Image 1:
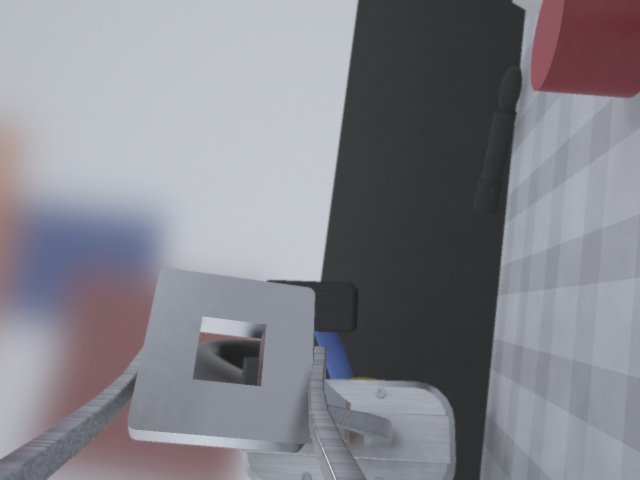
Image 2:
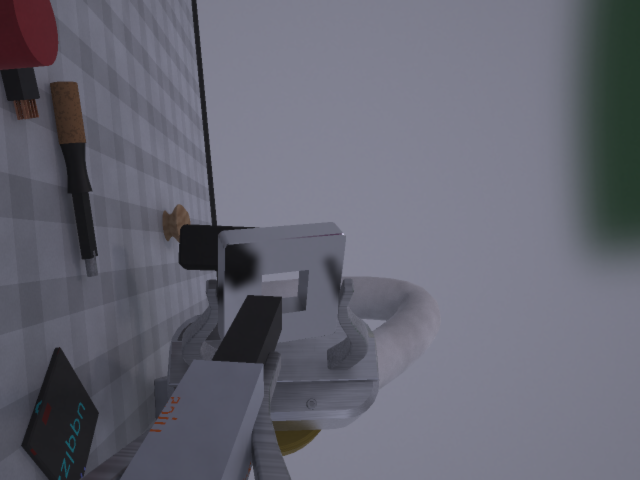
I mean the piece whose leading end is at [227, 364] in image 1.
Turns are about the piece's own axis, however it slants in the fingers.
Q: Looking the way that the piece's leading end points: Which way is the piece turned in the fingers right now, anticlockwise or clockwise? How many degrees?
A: 2 deg anticlockwise
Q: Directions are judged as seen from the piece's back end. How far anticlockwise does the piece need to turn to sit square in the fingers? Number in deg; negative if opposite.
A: -2
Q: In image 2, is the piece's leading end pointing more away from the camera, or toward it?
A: toward
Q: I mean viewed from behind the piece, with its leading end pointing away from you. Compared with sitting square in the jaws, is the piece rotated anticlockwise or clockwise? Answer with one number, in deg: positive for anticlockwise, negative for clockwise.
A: 2
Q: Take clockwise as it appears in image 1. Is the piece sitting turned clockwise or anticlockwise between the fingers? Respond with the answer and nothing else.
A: anticlockwise
